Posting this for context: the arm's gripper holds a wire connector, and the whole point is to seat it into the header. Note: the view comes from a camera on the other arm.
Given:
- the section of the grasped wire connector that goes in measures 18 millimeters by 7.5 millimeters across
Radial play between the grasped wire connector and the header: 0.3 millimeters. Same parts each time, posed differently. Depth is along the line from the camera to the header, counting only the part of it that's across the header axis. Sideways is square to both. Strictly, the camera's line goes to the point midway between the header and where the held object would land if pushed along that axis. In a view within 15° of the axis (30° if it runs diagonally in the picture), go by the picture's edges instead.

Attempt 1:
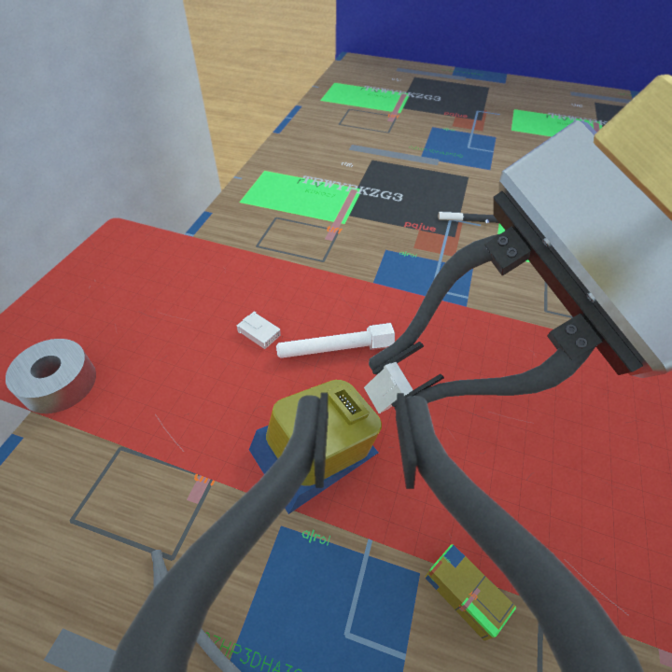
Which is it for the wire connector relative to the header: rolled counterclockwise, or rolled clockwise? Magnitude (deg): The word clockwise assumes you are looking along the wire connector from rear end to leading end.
0.0°
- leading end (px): (375,398)
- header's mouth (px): (348,401)

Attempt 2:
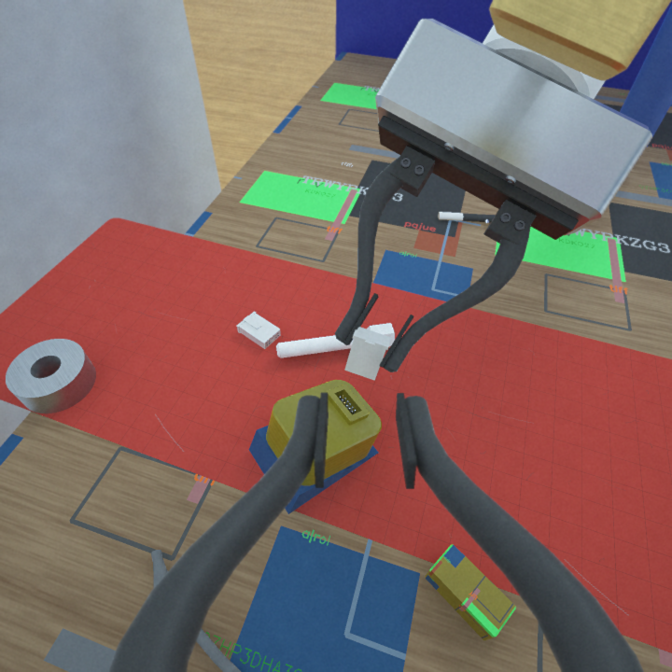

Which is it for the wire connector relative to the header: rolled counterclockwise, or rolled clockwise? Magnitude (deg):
counterclockwise, 37.7°

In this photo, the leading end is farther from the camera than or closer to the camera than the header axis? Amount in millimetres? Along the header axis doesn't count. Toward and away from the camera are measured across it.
0.0 mm
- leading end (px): (361,370)
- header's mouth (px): (348,401)

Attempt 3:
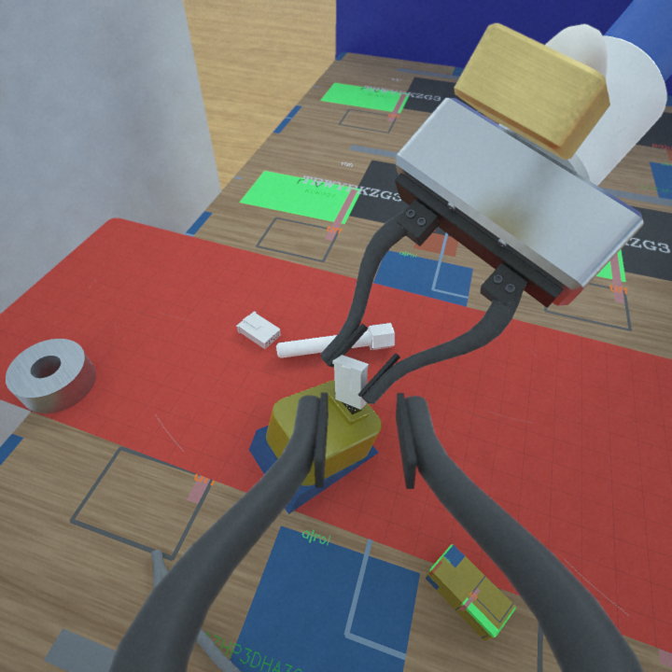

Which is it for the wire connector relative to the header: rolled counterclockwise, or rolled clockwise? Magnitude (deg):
counterclockwise, 18.3°

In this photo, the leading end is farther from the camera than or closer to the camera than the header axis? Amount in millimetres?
closer, 1.5 mm
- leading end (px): (351,401)
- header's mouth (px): (348,401)

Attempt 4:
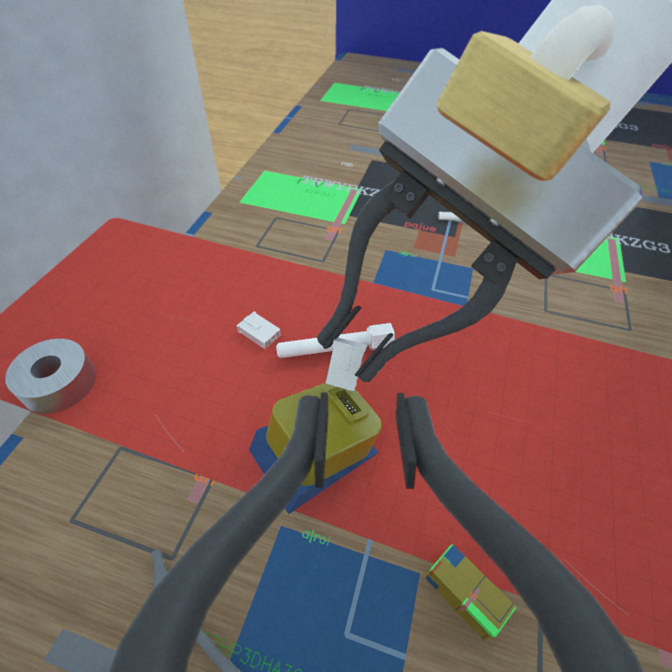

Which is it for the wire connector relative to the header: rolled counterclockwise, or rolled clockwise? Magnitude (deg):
counterclockwise, 36.9°

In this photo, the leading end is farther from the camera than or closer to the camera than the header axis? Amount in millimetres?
farther, 6.2 mm
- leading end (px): (340,385)
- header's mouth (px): (348,401)

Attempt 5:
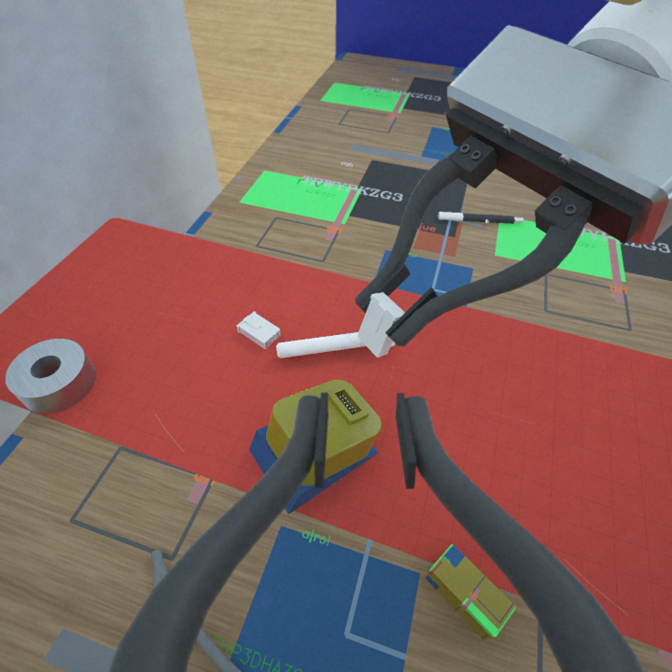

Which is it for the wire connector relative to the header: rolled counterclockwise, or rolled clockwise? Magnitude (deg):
0.0°

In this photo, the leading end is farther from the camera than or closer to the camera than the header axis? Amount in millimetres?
0.0 mm
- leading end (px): (371,345)
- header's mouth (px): (348,401)

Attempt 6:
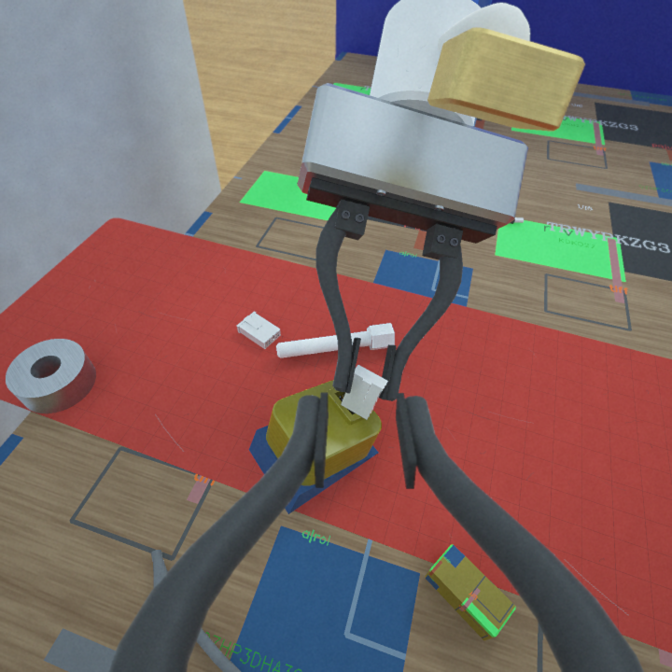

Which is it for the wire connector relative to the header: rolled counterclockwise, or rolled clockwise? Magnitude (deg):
counterclockwise, 26.2°

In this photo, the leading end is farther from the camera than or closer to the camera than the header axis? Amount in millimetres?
closer, 2.8 mm
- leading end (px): (356,408)
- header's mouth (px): (348,401)
